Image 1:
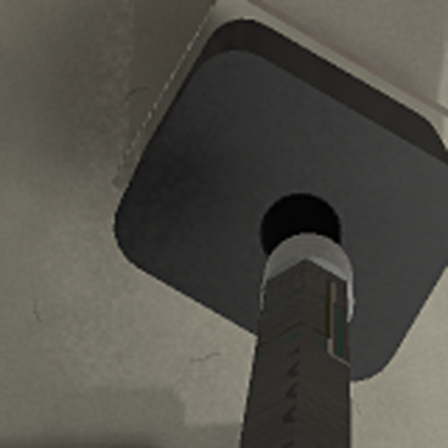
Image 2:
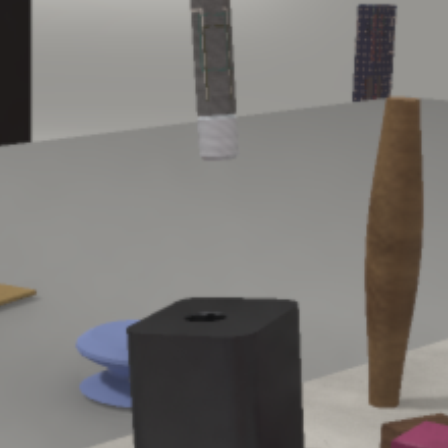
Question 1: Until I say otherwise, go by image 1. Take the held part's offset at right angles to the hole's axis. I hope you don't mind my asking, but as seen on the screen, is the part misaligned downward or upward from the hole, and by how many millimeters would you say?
Upward, 5.5 mm
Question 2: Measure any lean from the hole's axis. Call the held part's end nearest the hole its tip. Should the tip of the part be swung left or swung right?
It should be swung left.
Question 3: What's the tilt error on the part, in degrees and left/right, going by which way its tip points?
2° right
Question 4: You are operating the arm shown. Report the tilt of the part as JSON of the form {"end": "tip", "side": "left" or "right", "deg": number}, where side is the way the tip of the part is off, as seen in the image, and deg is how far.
{"end": "tip", "side": "right", "deg": 2}
